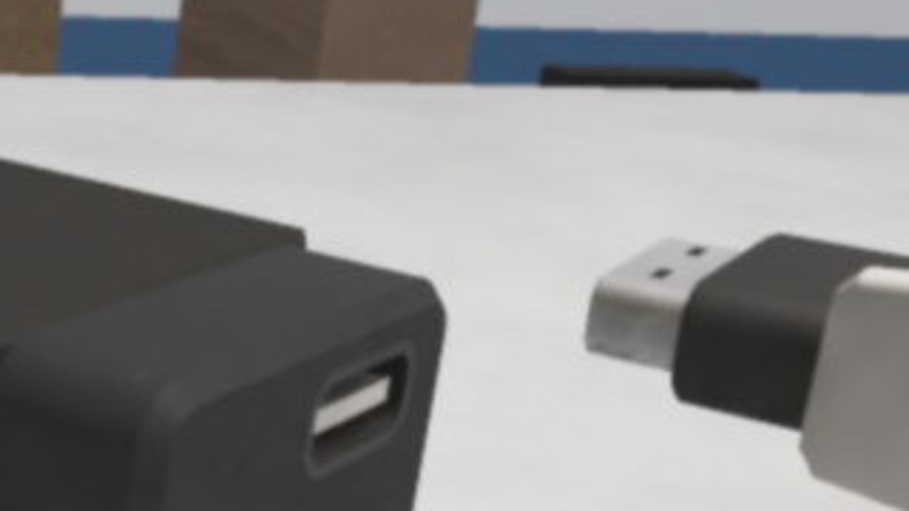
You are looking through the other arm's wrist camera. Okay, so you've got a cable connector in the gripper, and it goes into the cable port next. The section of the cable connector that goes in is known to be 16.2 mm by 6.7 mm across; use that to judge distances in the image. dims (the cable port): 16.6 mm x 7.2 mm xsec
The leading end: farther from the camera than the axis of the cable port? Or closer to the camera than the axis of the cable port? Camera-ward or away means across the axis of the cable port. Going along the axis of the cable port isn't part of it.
Farther

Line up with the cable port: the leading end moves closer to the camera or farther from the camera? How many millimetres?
5 mm closer

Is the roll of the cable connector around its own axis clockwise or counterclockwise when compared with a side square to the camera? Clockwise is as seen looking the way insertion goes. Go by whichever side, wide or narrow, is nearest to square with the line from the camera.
Counterclockwise

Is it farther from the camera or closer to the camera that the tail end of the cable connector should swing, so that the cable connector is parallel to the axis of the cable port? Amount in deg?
1° farther

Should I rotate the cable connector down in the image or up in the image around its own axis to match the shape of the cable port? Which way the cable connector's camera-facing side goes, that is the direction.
Up

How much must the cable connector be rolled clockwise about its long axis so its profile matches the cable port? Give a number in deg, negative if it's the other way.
4
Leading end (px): (627, 293)
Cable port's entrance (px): (360, 408)
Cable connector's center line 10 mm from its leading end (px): (760, 321)
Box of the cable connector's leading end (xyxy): [582, 236, 669, 352]
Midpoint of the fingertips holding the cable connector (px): (873, 323)
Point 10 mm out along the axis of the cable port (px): (476, 441)
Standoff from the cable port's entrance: 16 mm
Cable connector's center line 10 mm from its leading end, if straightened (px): (760, 324)
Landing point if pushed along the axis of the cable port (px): (433, 248)
